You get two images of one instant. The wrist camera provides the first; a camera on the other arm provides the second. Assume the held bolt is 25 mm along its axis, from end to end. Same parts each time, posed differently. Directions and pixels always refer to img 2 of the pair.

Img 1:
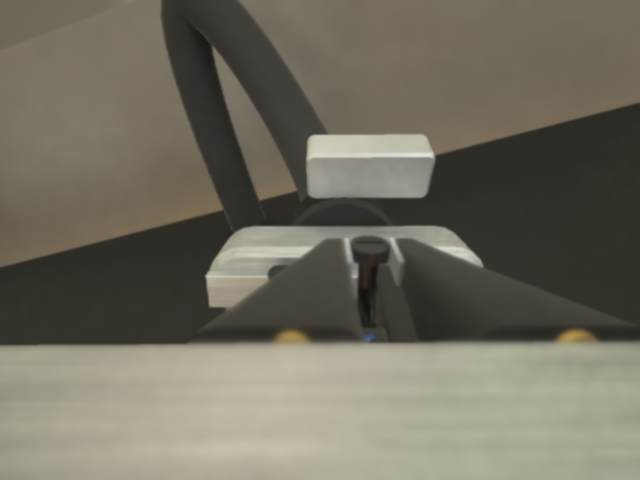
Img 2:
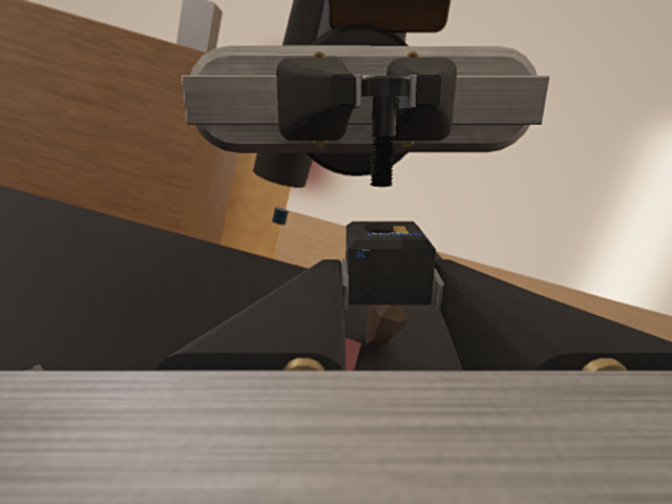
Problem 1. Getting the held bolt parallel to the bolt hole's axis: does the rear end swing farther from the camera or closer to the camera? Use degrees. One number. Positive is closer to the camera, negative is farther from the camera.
0

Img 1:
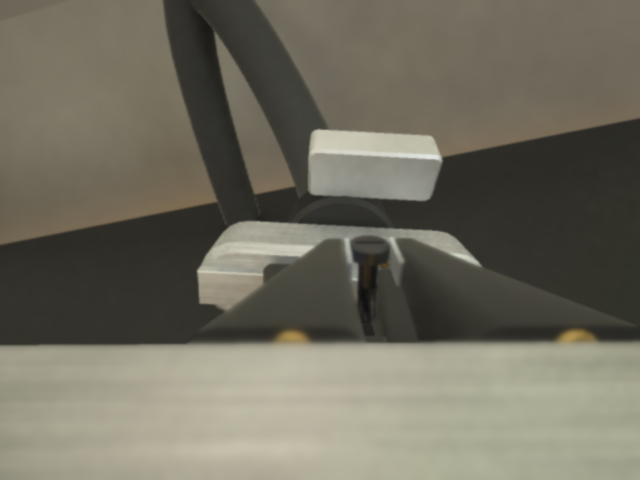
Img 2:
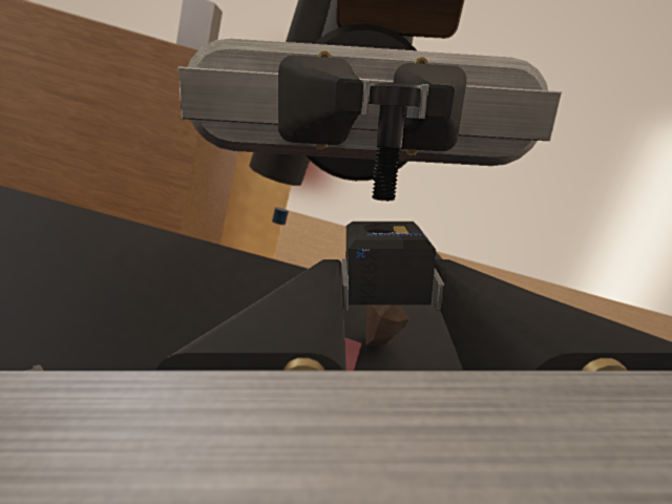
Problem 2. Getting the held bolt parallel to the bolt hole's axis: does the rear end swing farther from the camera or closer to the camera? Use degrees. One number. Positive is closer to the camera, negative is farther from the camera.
0
